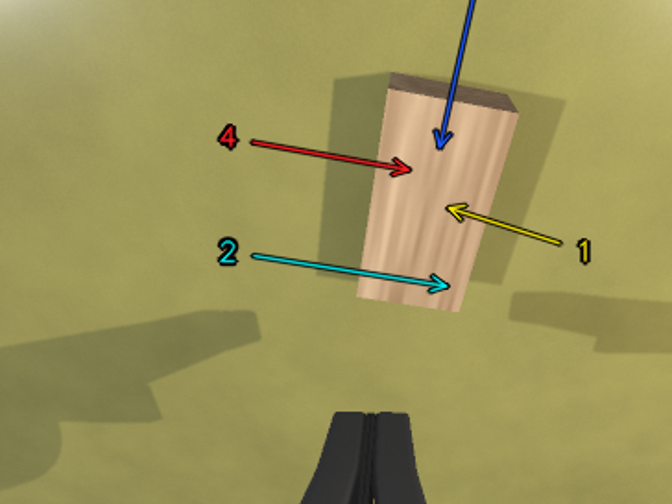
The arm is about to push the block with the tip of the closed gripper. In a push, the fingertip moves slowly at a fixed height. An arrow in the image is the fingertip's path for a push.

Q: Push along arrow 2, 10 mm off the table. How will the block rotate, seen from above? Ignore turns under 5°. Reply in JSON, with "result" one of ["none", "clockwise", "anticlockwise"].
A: {"result": "anticlockwise"}

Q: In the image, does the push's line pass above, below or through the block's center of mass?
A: Below it

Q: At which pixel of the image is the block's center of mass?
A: (427, 201)

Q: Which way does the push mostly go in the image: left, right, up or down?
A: right
